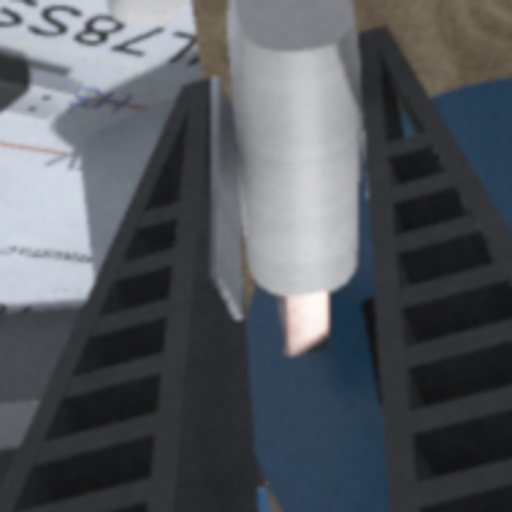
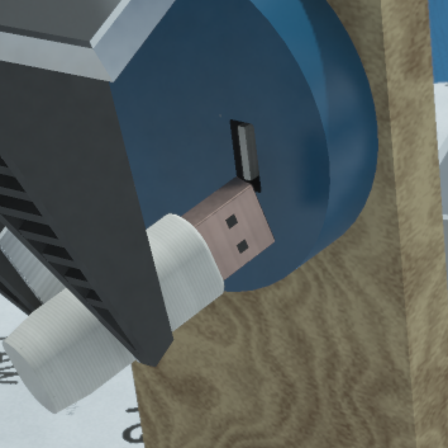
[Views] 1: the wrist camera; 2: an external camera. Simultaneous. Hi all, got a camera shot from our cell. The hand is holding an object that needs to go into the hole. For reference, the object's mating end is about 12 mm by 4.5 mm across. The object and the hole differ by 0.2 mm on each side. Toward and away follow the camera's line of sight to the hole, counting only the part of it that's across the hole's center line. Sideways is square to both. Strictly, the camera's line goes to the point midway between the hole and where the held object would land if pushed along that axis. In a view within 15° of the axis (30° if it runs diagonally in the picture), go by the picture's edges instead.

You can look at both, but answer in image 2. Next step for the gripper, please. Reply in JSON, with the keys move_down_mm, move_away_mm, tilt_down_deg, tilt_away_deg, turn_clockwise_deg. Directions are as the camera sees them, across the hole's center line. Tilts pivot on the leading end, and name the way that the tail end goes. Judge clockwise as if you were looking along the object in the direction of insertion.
{"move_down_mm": -8.0, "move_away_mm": 3.4, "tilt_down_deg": -3, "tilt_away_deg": -23, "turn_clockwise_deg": 1}
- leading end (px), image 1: (300, 307)
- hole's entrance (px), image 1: (391, 348)
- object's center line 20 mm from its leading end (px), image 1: (296, 184)
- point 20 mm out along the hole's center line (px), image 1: (347, 296)
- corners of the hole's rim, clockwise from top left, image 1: (359, 300), (403, 289), (425, 399), (380, 409)
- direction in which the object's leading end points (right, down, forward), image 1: [-0.02, 0.63, 0.78]
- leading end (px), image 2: (256, 208)
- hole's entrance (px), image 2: (245, 156)
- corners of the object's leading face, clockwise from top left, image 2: (236, 175), (252, 184), (276, 241), (260, 231)
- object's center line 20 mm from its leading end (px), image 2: (157, 282)
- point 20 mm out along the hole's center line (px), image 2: (165, 206)
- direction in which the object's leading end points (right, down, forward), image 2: [0.69, -0.57, 0.45]
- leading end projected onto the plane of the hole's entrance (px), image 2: (284, 189)
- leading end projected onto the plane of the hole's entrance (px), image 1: (319, 326)
